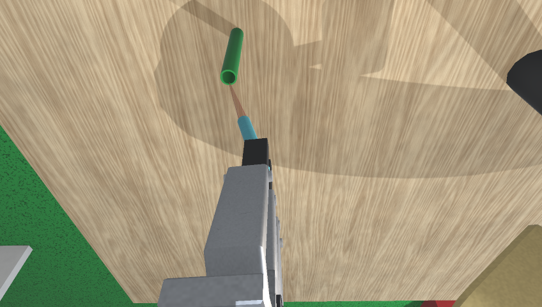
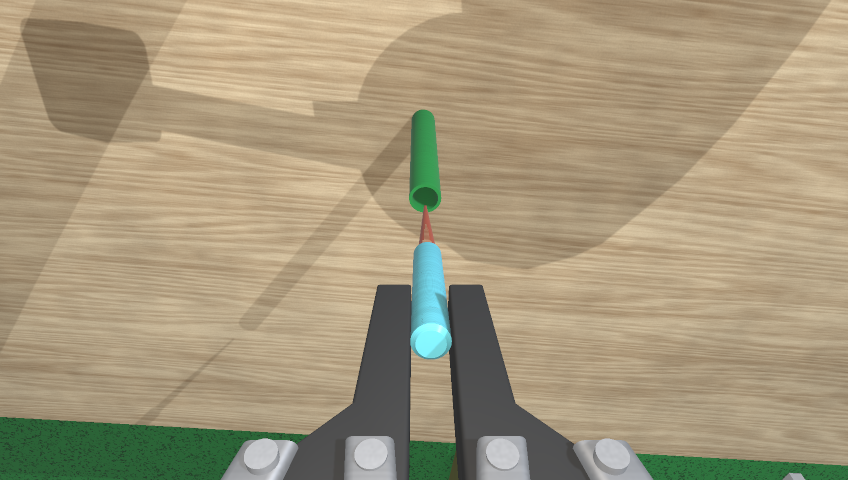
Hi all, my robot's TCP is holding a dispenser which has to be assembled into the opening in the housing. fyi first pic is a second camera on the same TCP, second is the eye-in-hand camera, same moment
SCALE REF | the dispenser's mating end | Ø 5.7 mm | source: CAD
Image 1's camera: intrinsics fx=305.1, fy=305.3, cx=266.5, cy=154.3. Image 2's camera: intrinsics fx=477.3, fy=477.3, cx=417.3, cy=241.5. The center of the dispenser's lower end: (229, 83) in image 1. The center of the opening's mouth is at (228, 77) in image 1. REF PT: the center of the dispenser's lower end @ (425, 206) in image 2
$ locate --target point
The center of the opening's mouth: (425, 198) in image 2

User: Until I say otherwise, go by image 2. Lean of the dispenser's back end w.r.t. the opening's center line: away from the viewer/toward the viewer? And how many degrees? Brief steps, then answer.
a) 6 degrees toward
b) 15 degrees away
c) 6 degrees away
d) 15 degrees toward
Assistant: If it were straight, the dispenser would be seen about 30° from end-on
It's seen about 15° from end-on
Its back end leans 30 - 15 = 15° toward the viewer, so its tip points away from the viewer
Answer: d

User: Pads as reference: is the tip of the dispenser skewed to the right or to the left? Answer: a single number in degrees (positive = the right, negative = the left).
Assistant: 0

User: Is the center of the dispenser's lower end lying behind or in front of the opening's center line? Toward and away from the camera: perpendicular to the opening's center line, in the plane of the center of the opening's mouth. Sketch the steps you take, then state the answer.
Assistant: Image 2: tip at (425, 206), opening at (425, 198)
Image 1: tip at (229, 83), opening at (228, 77)
Let g be the gap along the axis, d the offset away from image 2's camera, and s the offset to the right in image 2
s ≈ 0.0 mm
In image 2 it looks 3.1 mm out along the axis: 0.49 g + 0.87 d = 3.1
In image 1 it looks 1.4 mm across the axis (right is positive): -0.92 d + 0.4 s = 1.4
Solving: g = 9.0 mm, d = -1.5 mm
Answer: In front
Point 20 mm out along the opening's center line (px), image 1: (226, 90)
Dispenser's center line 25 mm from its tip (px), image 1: (235, 98)
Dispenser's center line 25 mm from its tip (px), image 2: (426, 225)
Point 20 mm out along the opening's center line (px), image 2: (425, 224)
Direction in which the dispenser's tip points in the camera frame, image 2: [0.00, -0.33, 0.95]
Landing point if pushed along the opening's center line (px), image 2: (424, 195)
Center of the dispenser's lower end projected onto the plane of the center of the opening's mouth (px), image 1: (230, 77)
